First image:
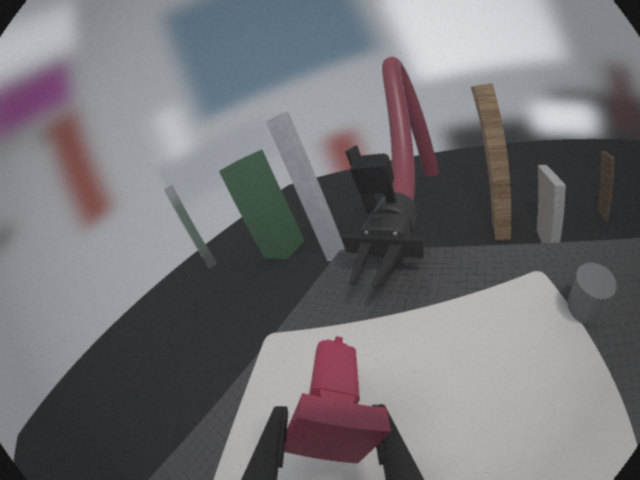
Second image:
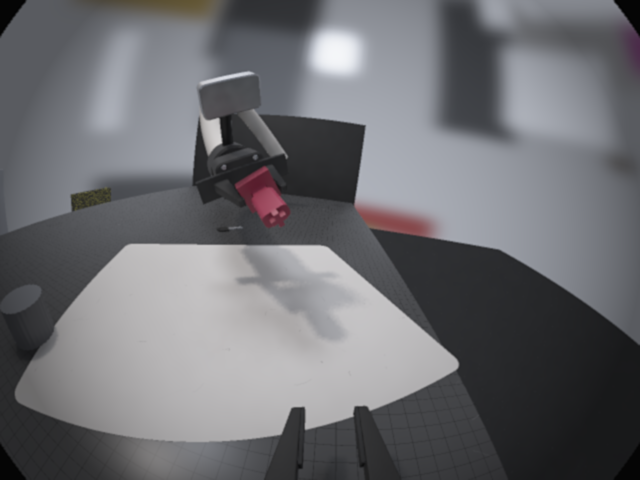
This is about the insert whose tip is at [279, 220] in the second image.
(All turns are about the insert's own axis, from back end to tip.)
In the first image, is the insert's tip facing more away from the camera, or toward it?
Away
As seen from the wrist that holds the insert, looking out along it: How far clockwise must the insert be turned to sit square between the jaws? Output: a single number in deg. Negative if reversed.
-16
